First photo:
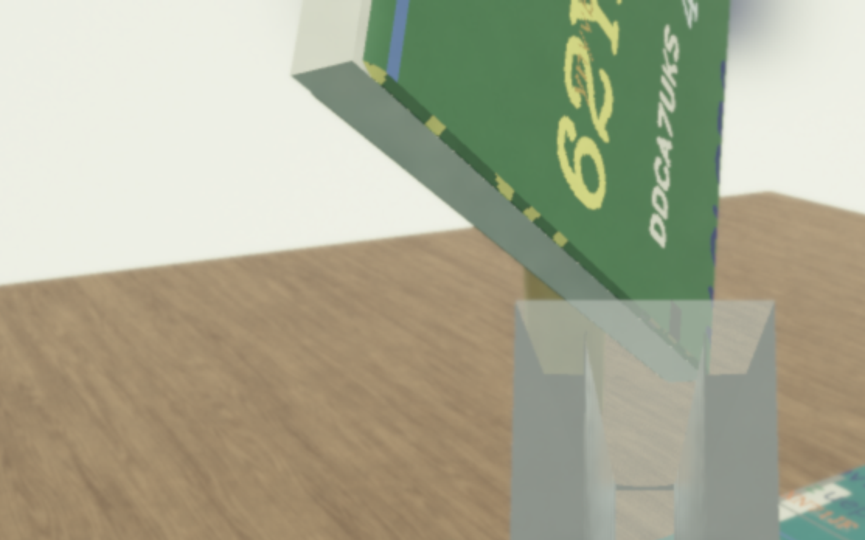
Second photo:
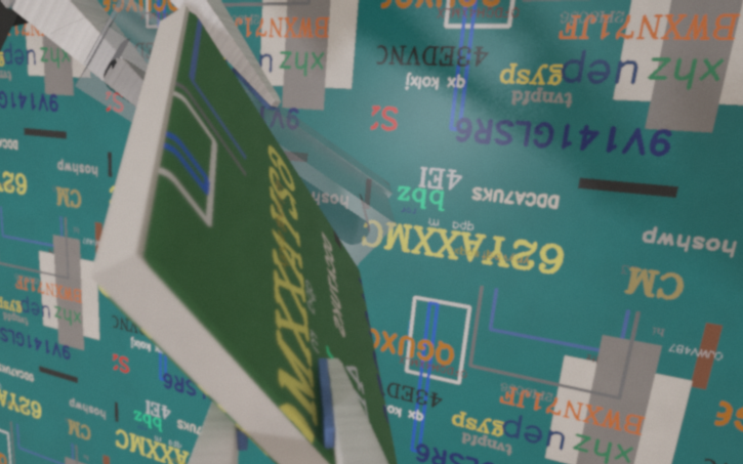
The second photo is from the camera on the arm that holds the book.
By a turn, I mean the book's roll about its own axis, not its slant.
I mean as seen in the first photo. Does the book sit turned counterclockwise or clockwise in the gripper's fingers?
clockwise
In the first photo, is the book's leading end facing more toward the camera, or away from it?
toward
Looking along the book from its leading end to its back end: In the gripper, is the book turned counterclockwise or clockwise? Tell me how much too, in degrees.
28 deg clockwise
